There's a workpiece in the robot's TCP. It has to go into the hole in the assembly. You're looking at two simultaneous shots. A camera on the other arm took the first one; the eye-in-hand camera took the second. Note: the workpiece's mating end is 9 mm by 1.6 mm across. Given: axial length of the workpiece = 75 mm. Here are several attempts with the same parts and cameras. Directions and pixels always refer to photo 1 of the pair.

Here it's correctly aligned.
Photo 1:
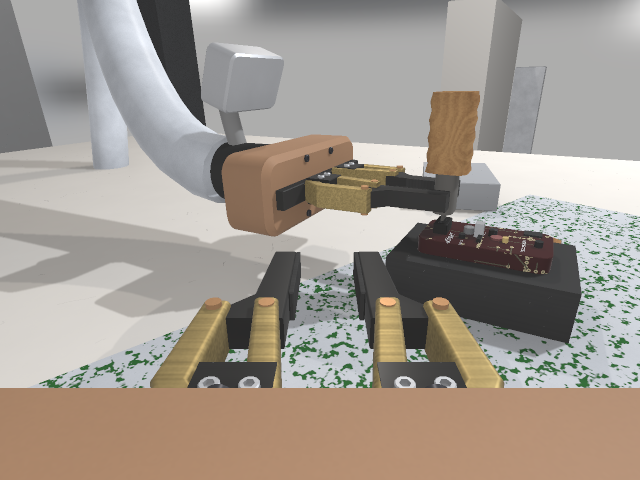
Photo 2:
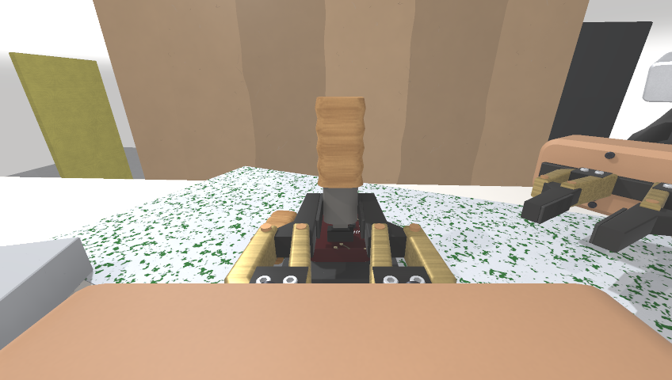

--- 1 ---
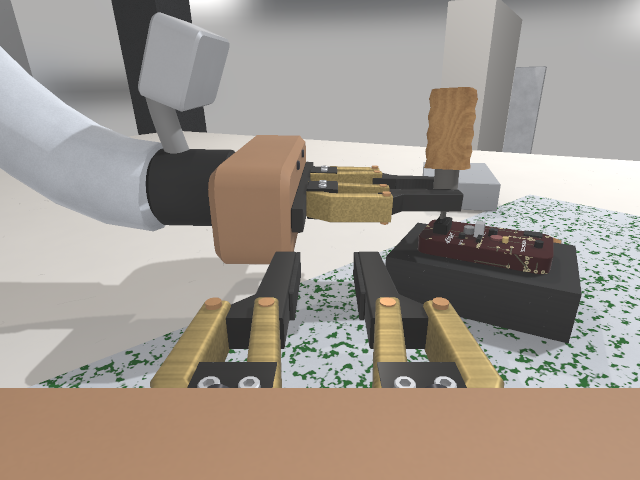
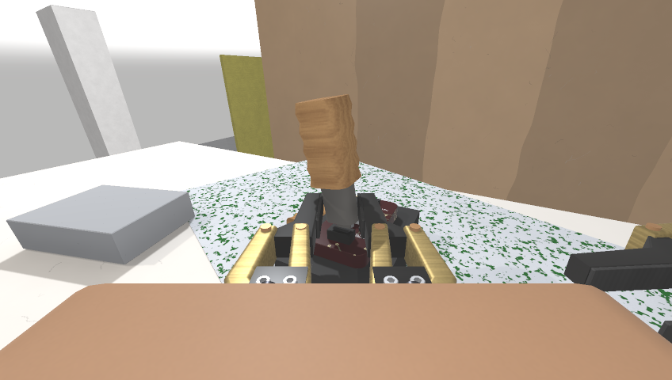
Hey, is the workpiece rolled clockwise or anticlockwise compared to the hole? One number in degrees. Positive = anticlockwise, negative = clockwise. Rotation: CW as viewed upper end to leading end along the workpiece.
-2

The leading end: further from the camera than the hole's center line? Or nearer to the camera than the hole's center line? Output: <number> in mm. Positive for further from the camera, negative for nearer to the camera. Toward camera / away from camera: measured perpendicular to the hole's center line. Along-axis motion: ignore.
-2

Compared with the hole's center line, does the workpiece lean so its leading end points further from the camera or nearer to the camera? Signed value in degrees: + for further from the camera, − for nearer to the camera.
-8

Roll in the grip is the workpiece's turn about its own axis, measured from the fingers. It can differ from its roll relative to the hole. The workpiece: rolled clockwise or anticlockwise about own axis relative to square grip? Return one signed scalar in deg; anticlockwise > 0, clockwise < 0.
-30

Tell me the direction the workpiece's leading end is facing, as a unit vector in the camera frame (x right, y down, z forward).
[-0.01, 0.97, 0.26]

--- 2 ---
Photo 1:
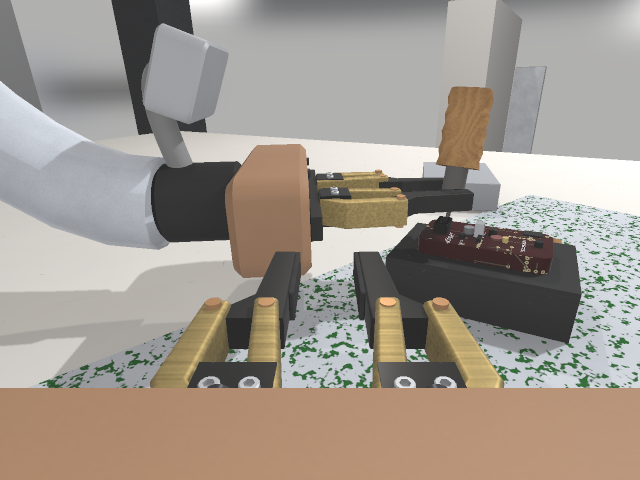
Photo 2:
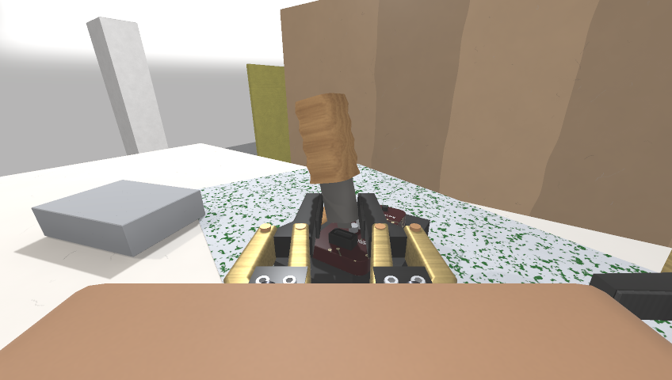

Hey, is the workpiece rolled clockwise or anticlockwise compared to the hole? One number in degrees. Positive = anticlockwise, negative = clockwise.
2

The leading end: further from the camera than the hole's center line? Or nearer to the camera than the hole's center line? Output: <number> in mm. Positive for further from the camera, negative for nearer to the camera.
0

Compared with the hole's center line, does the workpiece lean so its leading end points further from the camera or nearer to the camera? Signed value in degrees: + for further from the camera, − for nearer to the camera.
-13

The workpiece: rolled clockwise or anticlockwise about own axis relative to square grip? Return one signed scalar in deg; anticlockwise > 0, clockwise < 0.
-31

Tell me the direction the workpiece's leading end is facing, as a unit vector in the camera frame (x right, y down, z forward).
[-0.13, 0.97, 0.20]
